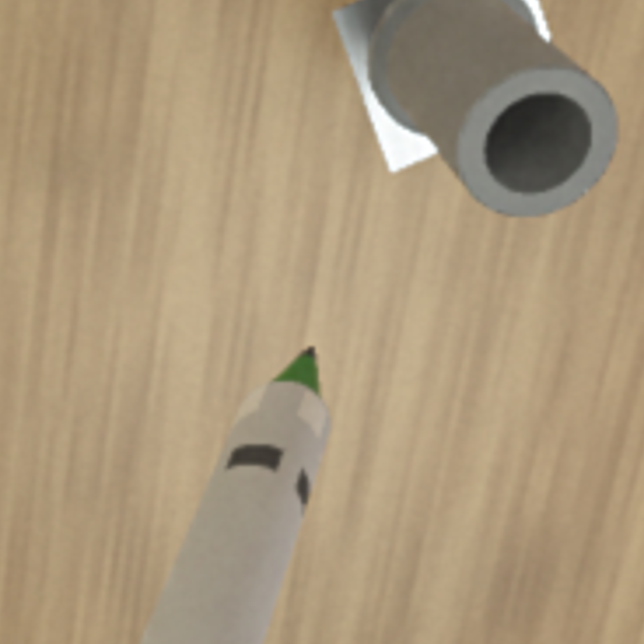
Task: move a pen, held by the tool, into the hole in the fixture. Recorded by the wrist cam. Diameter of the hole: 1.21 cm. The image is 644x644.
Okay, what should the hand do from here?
Tilt the pen's back end 17 deg right, pivoting on its leading end. Shift the pen 23.1 mm right and 25.0 mm toward the top of the picture. Then guide it straight in.
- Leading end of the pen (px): (310, 349)
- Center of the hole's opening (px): (537, 143)
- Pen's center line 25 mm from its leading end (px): (280, 431)
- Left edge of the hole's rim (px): (484, 142)
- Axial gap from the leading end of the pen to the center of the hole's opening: 3.7 mm
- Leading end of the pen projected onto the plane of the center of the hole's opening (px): (305, 338)
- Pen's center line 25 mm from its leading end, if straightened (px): (350, 436)
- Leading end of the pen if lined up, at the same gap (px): (546, 152)
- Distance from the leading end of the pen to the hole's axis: 34.0 mm
